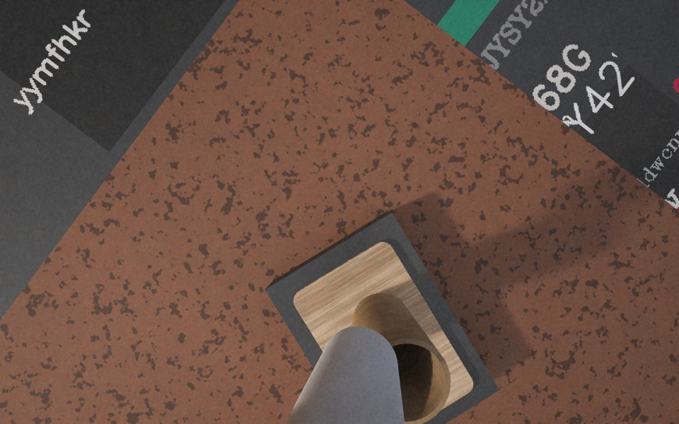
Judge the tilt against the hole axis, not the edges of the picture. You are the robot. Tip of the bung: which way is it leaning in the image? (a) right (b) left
a
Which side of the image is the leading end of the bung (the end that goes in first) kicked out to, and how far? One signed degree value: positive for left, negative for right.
-11°
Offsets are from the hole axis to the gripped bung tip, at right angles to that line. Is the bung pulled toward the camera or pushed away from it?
pulled
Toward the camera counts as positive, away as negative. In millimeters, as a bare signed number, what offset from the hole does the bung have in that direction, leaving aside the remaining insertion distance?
10.3
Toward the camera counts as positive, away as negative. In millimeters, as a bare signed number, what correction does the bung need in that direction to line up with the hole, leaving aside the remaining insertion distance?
-10.3
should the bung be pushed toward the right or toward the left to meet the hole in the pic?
toward the right
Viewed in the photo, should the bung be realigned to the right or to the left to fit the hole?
Right
